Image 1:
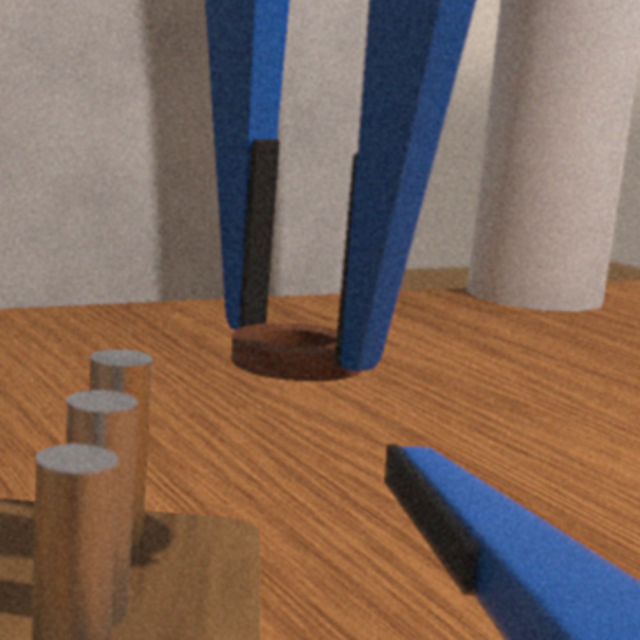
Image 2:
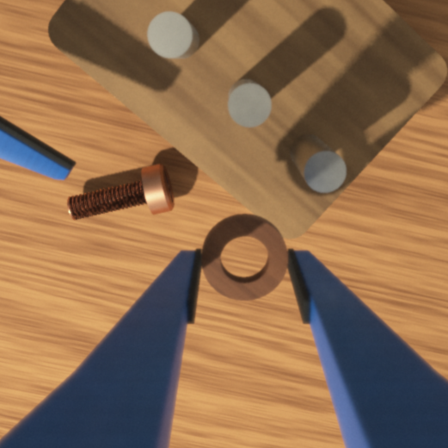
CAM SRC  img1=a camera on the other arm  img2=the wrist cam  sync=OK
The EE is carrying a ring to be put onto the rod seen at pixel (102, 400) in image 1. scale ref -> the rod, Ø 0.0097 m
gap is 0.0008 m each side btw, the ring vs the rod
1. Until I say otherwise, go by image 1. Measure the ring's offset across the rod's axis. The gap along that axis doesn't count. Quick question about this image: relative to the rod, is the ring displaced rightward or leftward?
It's displaced rightward.
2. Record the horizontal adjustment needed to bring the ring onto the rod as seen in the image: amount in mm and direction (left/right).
27.3 mm left
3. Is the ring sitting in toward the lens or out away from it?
out
